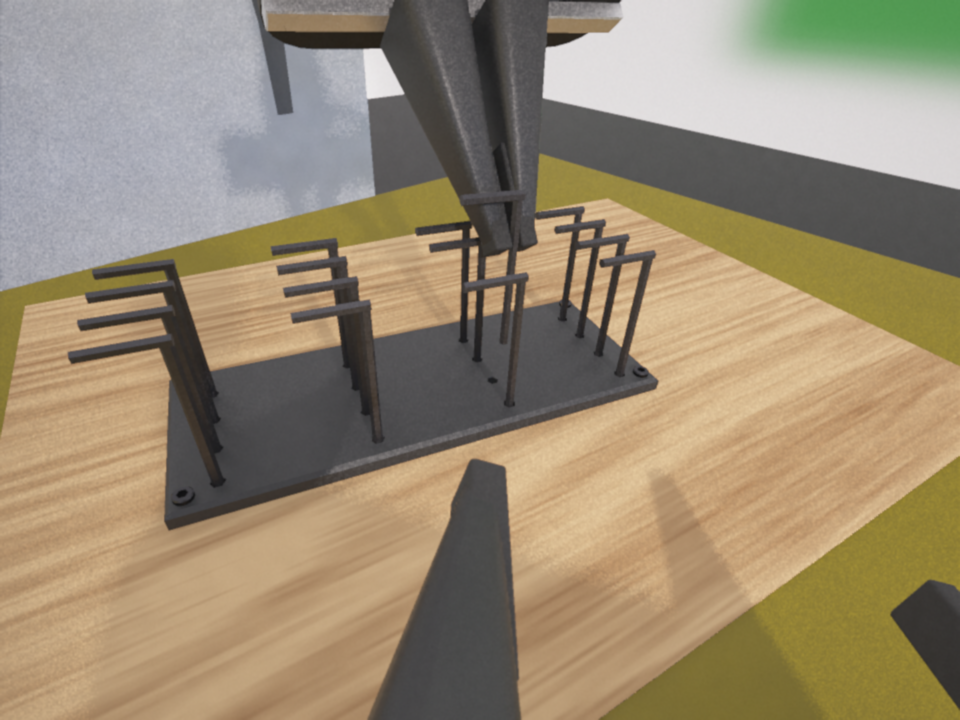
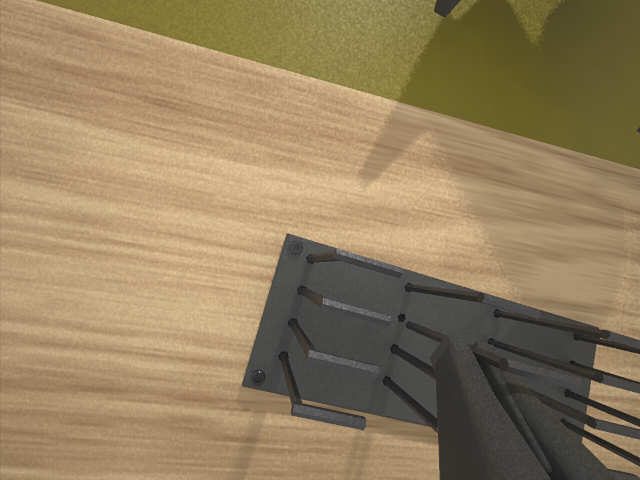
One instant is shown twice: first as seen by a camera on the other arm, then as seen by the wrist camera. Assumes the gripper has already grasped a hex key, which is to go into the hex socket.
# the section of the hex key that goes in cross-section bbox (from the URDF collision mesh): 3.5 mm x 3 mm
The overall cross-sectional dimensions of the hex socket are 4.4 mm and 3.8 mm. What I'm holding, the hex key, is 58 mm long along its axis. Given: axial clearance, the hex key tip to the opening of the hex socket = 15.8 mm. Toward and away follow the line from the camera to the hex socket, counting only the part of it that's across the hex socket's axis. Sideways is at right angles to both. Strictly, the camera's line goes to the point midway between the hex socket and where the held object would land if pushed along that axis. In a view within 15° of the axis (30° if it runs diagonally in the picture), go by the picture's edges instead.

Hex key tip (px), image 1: (503, 342)
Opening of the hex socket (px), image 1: (492, 380)
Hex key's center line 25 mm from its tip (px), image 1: (509, 283)
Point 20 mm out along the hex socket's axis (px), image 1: (495, 337)
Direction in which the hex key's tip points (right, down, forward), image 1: [-0.06, 0.81, 0.58]
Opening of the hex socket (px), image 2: (402, 317)
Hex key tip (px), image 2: (408, 324)
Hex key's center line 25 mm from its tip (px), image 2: (441, 338)
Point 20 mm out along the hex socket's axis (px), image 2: (423, 325)
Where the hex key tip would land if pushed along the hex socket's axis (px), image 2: (393, 318)
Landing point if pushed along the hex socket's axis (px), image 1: (500, 375)
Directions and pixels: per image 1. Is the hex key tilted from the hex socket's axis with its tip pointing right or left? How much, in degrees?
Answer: 1.1° left
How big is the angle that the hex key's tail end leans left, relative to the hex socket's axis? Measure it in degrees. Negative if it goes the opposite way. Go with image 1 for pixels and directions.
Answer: -1.1
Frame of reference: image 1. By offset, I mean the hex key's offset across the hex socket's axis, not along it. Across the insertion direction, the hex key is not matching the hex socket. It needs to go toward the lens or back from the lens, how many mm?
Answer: Toward the lens, 3.3 mm.
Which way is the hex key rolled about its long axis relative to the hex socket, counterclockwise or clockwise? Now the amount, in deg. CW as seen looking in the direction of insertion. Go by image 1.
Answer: Hard to tell from this view: probably between 13.0° clockwise and 20.0° counterclockwise. A closer look or another angle would help.
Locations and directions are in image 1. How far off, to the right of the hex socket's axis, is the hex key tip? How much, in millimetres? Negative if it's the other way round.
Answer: +3.1
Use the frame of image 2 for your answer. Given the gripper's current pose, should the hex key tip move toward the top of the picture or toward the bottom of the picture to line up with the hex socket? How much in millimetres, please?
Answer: 1.8 mm up
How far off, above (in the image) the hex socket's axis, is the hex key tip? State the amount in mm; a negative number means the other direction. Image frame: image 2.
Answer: -1.8
